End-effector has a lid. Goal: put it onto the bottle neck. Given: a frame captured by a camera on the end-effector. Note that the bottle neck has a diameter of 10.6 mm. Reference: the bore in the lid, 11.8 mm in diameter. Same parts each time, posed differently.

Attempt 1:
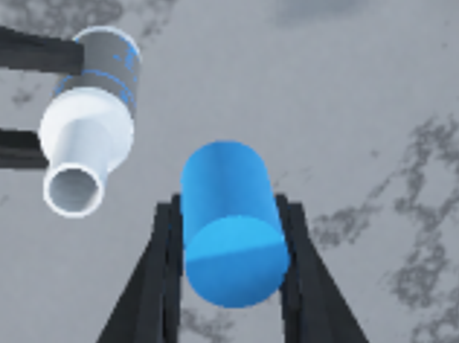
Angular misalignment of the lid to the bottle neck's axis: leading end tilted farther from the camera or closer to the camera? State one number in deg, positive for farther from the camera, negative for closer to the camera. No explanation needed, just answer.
2

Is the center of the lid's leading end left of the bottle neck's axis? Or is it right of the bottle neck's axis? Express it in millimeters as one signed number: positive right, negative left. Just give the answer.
25.9

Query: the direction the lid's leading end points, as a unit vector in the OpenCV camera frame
[-0.06, -0.28, 0.96]

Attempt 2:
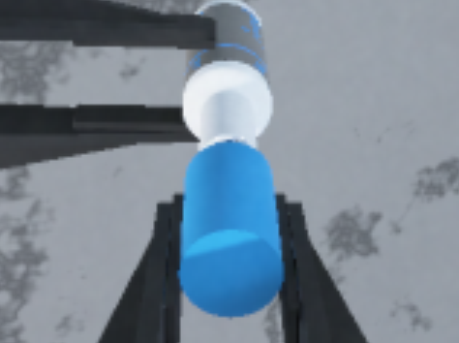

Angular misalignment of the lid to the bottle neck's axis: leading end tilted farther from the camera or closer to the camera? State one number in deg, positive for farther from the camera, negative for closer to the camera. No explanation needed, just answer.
0

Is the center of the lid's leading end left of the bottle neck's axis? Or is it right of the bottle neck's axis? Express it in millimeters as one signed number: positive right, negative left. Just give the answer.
0.0

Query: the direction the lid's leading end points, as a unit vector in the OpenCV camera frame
[0.00, -0.35, 0.94]

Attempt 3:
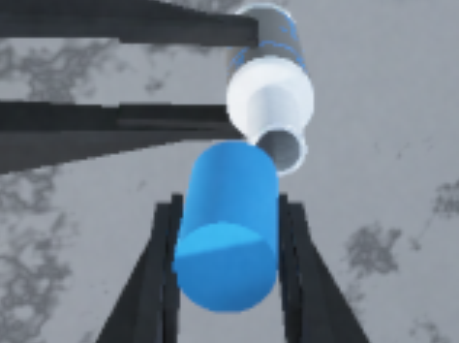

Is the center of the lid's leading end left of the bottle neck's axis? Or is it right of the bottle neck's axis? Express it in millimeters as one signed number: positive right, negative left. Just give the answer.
-8.1

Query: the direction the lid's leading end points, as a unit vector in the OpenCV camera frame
[0.07, -0.31, 0.95]
